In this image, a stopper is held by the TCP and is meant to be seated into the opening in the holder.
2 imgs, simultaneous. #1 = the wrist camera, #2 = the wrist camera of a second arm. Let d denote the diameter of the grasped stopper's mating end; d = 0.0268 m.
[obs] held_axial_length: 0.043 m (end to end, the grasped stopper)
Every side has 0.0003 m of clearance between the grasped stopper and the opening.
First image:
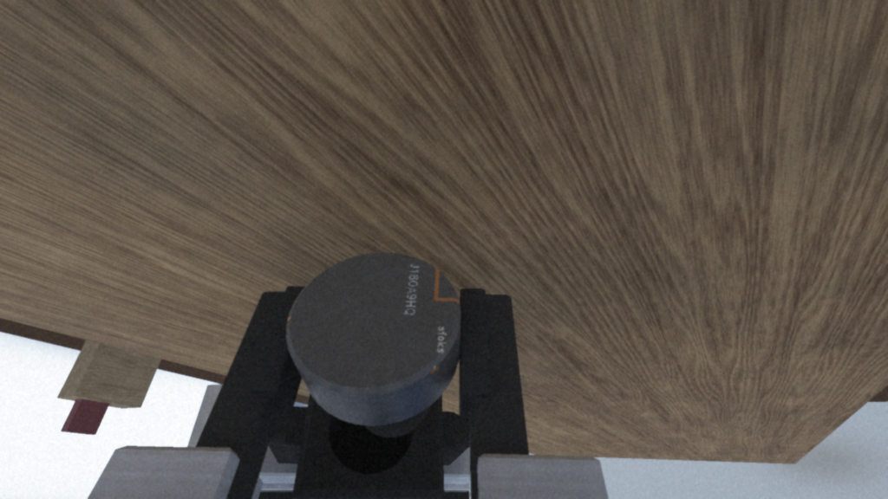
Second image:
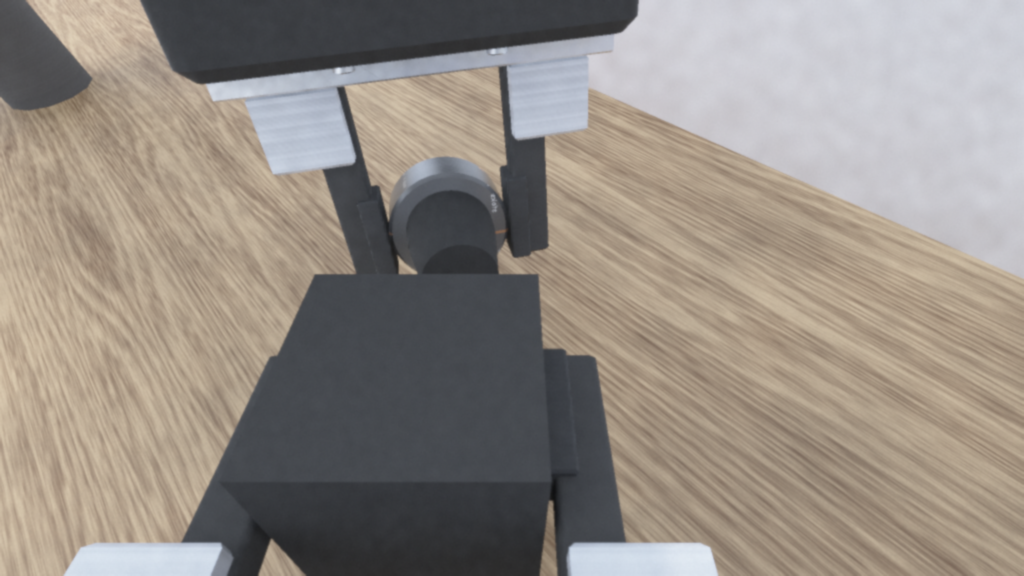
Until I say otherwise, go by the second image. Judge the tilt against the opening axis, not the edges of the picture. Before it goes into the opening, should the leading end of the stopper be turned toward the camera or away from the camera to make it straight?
away
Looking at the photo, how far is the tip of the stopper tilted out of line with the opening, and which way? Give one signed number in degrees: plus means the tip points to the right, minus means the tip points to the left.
10°
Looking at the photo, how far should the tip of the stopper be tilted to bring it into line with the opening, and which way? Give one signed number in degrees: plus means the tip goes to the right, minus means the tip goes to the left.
-10°
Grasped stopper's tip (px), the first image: (393, 400)
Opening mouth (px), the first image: (372, 426)
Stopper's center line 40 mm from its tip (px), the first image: (376, 319)
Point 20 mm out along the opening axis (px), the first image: (376, 407)
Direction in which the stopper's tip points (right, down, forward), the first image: [0.01, 0.71, 0.70]
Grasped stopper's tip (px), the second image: (460, 278)
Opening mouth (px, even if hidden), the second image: (432, 332)
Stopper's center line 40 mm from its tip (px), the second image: (446, 213)
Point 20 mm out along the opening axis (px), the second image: (442, 275)
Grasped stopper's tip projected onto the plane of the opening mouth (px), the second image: (453, 337)
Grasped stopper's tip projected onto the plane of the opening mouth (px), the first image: (387, 420)
